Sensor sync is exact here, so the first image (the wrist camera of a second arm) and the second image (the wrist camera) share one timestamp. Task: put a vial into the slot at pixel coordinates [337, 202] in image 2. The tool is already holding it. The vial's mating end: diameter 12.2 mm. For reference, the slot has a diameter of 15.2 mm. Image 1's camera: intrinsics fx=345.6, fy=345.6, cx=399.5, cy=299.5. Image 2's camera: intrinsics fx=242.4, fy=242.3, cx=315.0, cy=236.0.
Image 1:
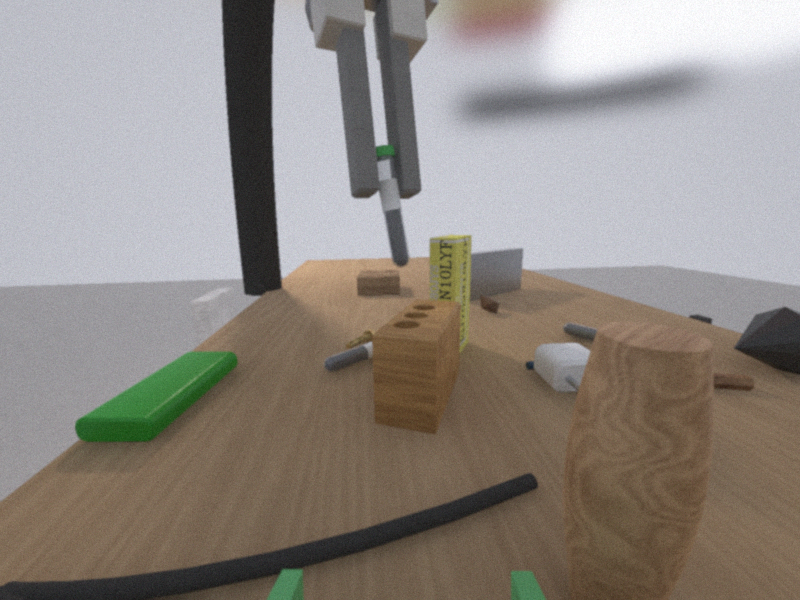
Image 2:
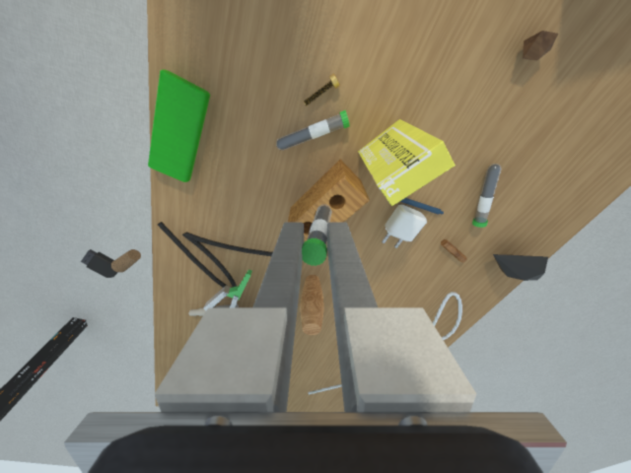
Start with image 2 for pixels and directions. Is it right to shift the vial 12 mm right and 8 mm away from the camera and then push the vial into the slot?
No. Tilt the vial's tail end 6° right and 8° away from the camera, pivoting on its tip. Then make that move, and guide it straight in.
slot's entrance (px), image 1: (424, 307)
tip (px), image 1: (402, 267)
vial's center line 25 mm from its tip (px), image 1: (395, 229)
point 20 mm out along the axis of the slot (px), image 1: (424, 277)
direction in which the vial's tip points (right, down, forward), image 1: [0.18, 0.97, 0.17]
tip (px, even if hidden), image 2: (324, 209)
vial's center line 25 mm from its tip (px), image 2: (321, 220)
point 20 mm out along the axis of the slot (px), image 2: (339, 212)
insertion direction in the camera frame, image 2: [0.00, -0.55, 0.83]
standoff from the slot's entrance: 27 mm
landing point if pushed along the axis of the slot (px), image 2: (323, 196)
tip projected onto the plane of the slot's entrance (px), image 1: (402, 307)
